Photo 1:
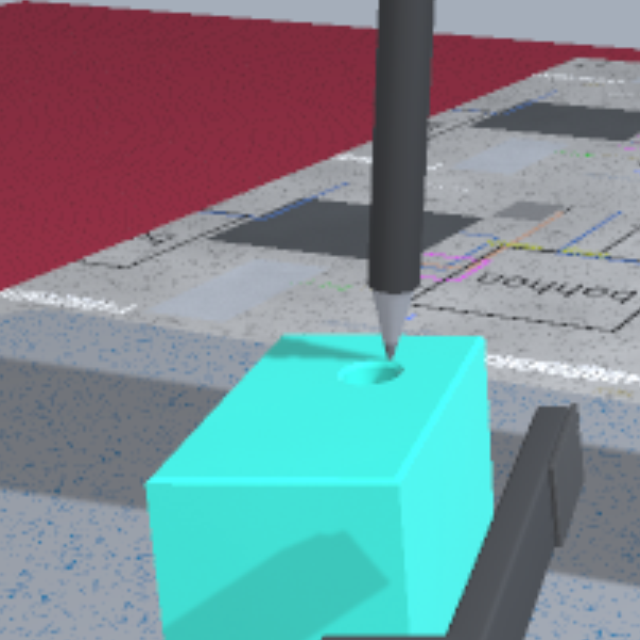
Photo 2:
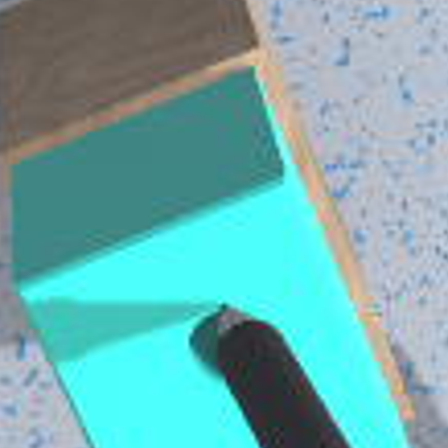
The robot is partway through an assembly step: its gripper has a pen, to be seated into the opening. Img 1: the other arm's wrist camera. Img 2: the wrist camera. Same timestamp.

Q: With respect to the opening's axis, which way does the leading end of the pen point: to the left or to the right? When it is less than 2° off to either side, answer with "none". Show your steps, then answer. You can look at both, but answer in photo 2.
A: Leading end at [224, 306]
30 mm back along its center line: [289, 420]
If it were straight, that would be at [247, 418]
The difference has a component of 40.4 px to the right
At about 9.93 px/mm, that's 40.4 / 9.93 = 4.1 mm
Its tail end leans asin(4.1 / 30) = 8° that way, so its leading end points to the left
Answer: Left
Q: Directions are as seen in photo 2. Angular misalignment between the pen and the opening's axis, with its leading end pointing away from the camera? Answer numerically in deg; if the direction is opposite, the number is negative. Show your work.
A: If it were straight, the pen would be seen about 23° from end-on
It's seen about 26° from end-on
Its tail end leans 26 - 23 = 3° further from the camera, so its leading end points nearer to the camera
Answer: -3
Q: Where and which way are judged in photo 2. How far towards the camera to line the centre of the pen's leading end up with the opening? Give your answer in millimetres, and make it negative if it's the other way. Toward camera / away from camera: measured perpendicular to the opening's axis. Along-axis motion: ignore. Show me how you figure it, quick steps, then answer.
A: Photo 2: leading end at [224, 306], opening at [225, 347]
Photo 1: leading end at [390, 359], opening at [370, 372]
Let g be the gap along the axis, d the offset away from photo 2's camera, and s the offset to the right in photo 2
s ≈ 0.7 mm
In photo 2 it looks -4.5 mm out along the axis: 0.4 g + 0.92 d = -4.5
In photo 1 it looks 1.7 mm out along the axis: 0.93 g - 0.33 d - 0.18 s = 1.7
Solving: g = 0.2 mm, d = -5.0 mm
Answer: -5.0
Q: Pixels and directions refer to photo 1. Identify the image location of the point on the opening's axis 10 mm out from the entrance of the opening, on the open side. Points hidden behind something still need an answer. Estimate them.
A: [365, 310]
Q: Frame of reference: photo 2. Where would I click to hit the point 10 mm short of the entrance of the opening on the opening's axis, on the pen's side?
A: [233, 383]
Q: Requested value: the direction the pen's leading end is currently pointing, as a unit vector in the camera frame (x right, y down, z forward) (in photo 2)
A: [-0.25, -0.40, 0.88]
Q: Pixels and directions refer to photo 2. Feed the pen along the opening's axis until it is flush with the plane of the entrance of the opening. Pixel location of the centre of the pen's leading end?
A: [223, 306]
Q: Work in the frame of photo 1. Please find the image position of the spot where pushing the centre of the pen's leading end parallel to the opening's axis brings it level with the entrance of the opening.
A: [390, 360]
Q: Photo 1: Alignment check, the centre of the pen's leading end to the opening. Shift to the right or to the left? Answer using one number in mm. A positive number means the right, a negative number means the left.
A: -3.0
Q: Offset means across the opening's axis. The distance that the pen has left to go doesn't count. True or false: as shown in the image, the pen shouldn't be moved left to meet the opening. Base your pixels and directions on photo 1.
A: False
